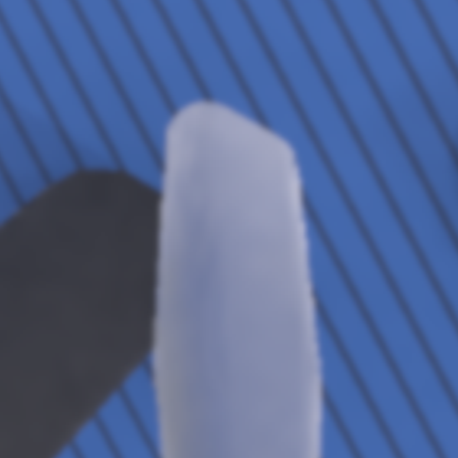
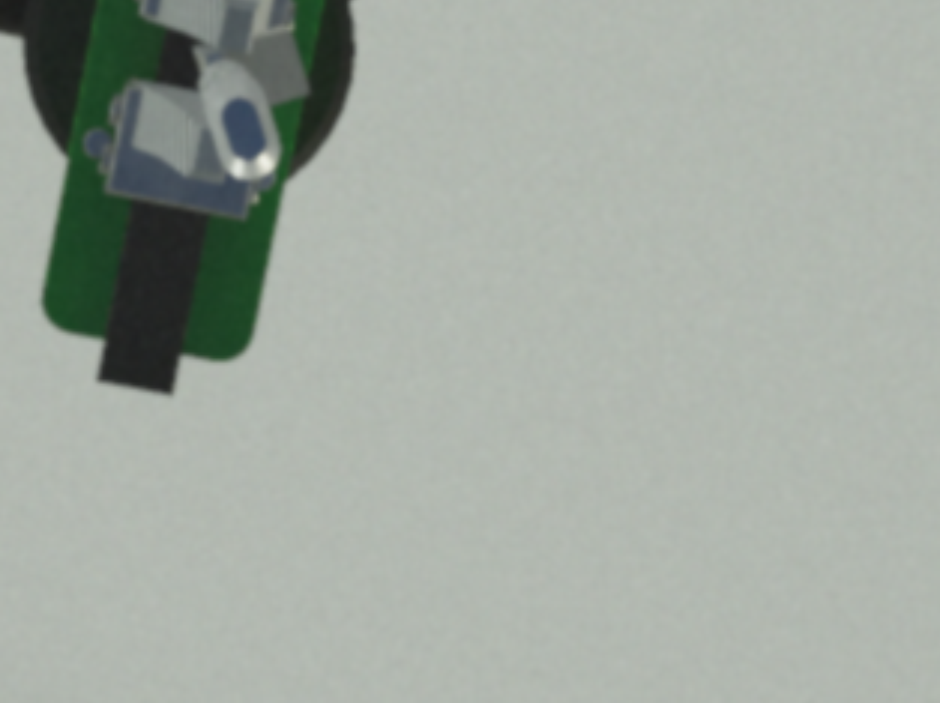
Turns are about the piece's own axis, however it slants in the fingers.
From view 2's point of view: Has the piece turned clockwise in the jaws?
no
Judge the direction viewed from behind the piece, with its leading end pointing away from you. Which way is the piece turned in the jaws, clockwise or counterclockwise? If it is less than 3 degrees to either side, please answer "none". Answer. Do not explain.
clockwise
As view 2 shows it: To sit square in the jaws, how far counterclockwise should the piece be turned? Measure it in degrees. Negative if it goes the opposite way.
-29
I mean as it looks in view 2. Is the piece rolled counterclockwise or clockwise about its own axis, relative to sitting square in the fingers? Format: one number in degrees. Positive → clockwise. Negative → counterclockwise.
-29
